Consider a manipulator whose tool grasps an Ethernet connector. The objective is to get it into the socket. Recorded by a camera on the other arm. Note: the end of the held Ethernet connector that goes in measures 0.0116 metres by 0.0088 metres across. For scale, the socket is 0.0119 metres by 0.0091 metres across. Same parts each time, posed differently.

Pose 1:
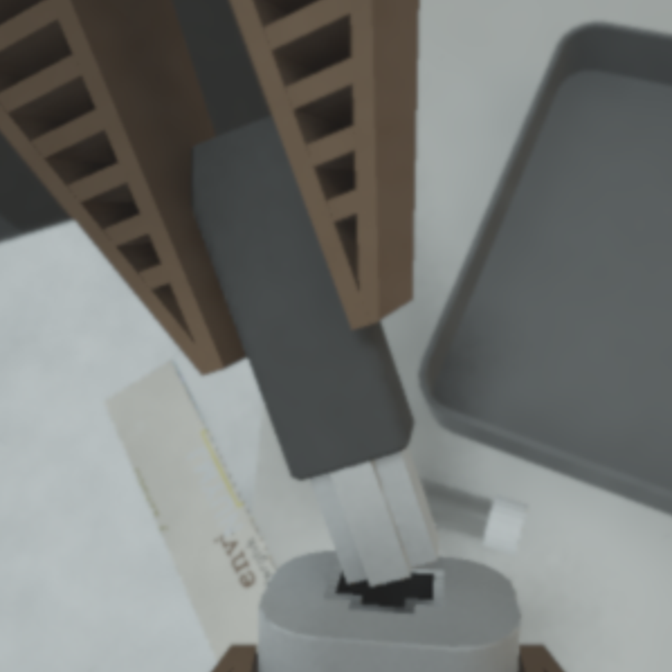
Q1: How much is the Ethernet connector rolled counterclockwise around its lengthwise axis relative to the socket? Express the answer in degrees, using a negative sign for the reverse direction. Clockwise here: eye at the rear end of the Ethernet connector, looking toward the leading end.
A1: -1.3
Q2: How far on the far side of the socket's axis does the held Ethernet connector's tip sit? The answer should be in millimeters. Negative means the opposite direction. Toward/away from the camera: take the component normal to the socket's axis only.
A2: 2
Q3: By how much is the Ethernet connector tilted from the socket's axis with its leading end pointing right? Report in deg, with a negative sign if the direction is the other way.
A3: 20.0
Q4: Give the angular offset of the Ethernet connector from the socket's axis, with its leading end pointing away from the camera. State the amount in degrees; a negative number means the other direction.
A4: -0.9
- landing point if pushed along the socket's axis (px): (394, 576)

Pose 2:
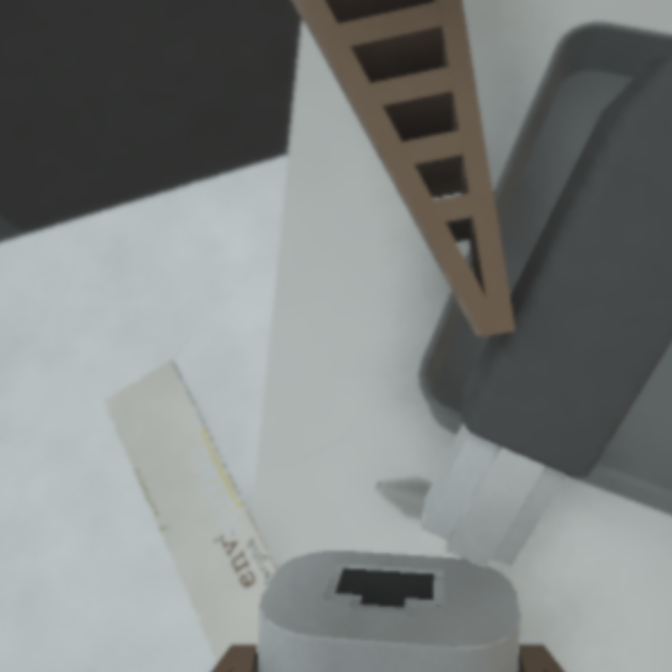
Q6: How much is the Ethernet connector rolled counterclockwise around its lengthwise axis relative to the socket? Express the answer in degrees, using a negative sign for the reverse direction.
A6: 0.0
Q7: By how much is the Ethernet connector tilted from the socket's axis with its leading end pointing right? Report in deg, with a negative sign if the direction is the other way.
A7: -21.4
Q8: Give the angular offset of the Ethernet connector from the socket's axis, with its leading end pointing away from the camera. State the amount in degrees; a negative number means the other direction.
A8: 12.6
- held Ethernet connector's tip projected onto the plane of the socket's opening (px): (463, 588)

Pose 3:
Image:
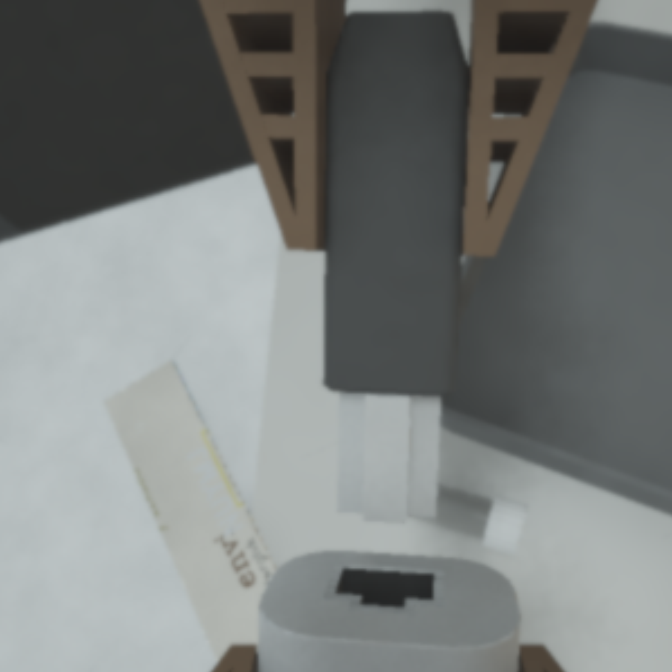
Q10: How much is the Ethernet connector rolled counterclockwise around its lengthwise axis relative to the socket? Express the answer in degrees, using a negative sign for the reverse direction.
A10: 0.0
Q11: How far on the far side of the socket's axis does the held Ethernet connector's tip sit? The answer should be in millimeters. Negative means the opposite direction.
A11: 0
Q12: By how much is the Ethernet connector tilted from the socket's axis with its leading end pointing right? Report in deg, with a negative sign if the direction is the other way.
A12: 0.0
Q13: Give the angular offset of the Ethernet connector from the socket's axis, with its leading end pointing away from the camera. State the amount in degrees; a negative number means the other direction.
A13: 0.0
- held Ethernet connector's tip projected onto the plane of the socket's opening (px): (386, 583)

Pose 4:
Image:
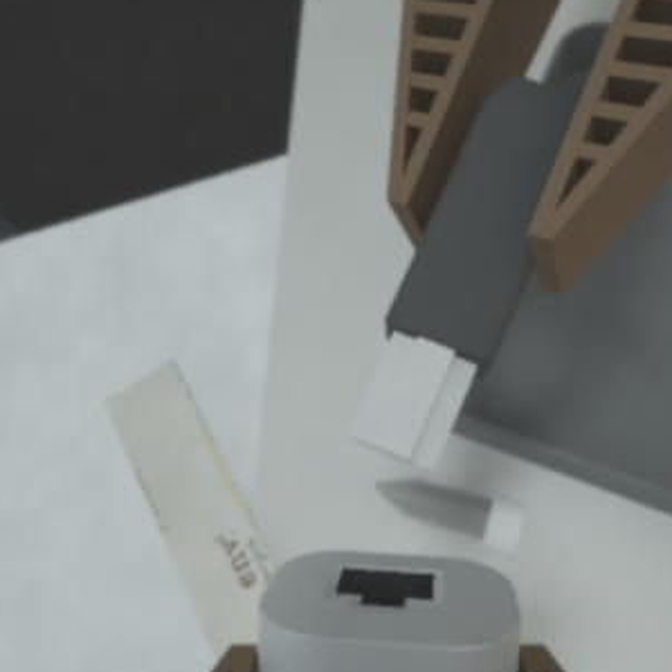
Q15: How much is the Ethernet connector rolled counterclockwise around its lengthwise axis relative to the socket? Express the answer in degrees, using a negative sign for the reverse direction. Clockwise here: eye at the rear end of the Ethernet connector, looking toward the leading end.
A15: -0.7
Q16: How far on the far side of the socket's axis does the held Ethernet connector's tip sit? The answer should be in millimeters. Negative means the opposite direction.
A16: 6
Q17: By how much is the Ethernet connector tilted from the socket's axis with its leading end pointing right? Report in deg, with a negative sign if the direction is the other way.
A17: -21.9
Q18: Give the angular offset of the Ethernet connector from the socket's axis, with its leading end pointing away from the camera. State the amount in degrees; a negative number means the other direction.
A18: -21.0
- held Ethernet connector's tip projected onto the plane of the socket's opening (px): (386, 561)

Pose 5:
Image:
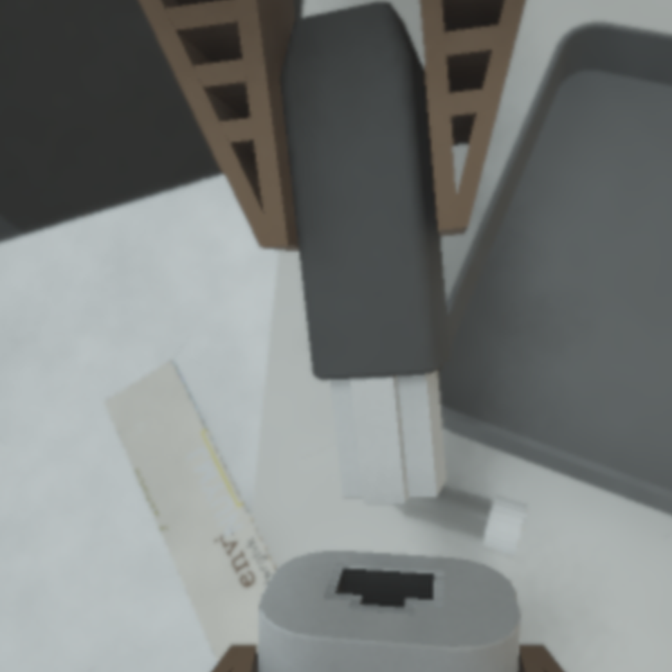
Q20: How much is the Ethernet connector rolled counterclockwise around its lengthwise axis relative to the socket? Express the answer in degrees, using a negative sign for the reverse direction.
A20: -9.9
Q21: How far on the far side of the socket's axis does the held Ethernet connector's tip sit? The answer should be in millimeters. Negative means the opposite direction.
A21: 1
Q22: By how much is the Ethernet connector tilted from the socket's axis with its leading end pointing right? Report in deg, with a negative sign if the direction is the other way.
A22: 7.0
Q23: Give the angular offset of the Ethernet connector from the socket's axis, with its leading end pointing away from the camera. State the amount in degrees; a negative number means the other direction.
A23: -2.0
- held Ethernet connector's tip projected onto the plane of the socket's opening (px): (392, 578)

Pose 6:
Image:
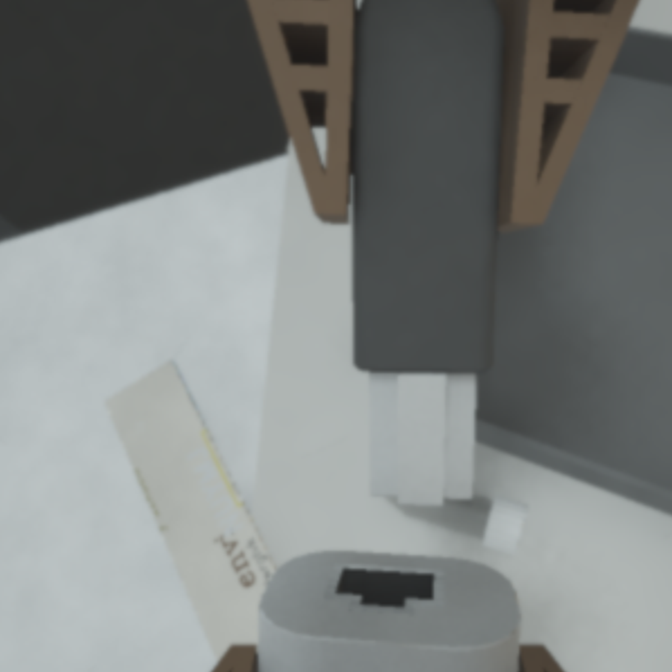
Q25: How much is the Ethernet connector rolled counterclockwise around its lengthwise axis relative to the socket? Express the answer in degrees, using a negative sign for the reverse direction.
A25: 1.4
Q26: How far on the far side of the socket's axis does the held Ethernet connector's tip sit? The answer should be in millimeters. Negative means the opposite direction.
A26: -2
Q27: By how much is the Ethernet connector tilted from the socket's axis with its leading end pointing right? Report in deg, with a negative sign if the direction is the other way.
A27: 1.3
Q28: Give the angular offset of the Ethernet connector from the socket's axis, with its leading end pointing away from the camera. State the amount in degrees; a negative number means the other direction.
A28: 2.1
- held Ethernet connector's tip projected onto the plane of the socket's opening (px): (416, 593)

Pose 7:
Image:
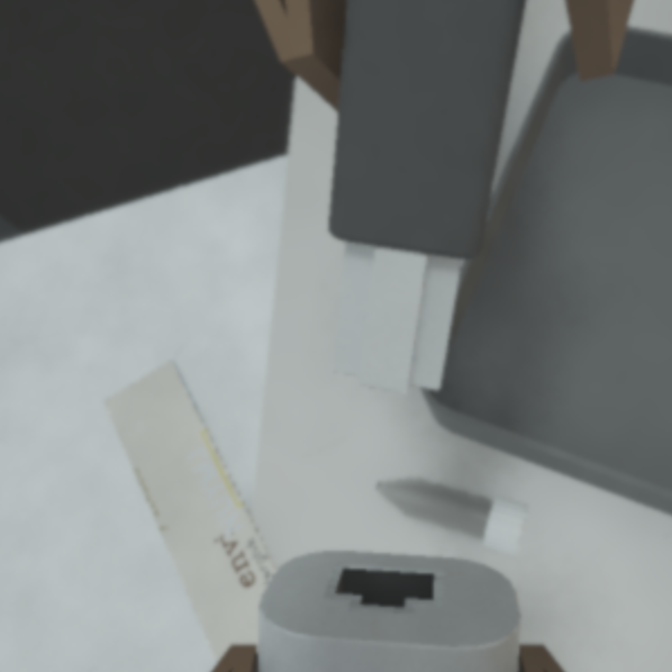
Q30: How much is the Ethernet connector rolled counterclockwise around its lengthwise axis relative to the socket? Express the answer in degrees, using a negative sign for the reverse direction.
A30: -2.1
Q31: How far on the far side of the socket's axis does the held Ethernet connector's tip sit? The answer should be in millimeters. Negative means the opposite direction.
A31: -4
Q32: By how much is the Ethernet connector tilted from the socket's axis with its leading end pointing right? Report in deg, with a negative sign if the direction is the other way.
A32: -5.7
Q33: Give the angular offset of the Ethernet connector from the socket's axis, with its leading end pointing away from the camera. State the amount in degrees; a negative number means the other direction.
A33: 14.3
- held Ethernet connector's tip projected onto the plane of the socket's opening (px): (383, 601)

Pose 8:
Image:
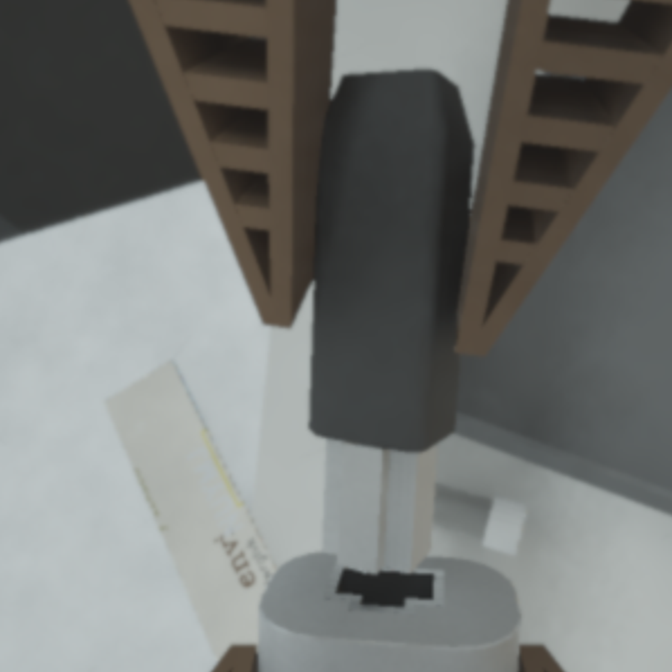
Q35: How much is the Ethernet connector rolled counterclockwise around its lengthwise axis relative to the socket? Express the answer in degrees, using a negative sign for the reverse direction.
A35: -19.4
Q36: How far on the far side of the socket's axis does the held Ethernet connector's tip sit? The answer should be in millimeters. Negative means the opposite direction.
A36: -1
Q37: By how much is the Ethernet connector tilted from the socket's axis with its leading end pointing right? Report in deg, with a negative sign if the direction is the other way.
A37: -1.4
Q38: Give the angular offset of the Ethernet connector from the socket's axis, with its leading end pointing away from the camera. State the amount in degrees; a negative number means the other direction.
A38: -0.8
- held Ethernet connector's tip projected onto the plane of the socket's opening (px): (375, 587)
